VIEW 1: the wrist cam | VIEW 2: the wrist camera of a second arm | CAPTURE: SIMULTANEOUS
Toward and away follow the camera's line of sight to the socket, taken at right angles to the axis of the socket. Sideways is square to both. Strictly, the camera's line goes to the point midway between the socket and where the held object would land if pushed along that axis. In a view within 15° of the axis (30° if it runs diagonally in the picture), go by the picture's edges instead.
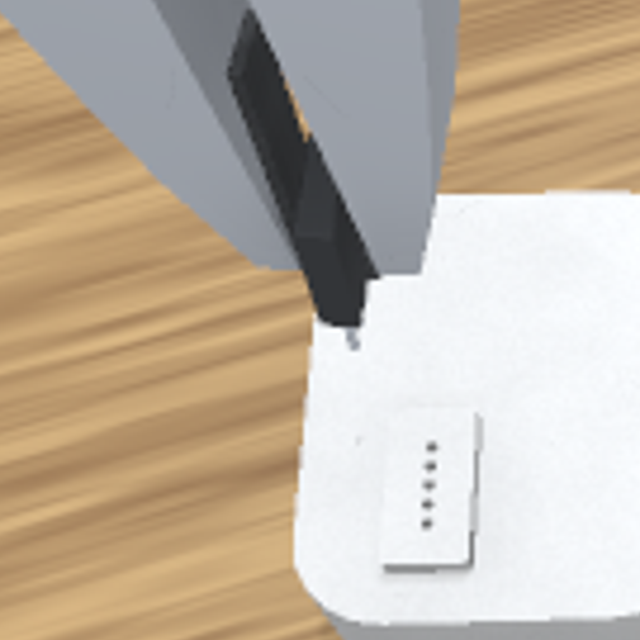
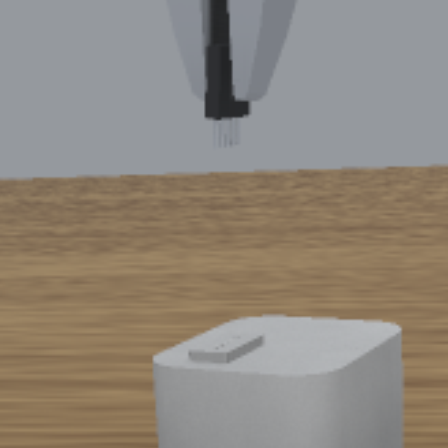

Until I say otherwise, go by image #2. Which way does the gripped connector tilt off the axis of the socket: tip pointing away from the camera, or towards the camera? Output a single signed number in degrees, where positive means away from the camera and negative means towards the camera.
2.4

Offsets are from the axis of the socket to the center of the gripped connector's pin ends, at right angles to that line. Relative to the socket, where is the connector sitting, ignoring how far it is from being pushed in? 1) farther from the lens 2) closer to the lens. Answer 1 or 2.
2

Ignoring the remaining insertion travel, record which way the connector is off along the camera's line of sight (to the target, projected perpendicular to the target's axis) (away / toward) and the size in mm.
Toward, 3.5 mm

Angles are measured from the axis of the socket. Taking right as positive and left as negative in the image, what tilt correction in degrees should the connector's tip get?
4.9°

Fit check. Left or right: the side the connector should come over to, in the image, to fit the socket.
Left

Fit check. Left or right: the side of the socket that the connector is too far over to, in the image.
Right
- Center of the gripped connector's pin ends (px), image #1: (363, 300)
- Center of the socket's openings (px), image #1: (429, 484)
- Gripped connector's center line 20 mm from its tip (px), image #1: (328, 183)
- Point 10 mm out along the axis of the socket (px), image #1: (410, 448)
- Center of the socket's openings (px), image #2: (226, 342)
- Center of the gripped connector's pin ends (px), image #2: (226, 146)
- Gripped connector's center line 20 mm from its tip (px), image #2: (229, 55)
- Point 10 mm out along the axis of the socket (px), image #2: (224, 301)
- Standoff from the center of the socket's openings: 0.0464 m
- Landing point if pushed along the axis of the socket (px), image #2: (236, 345)
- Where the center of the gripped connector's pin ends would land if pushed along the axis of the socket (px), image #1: (459, 499)
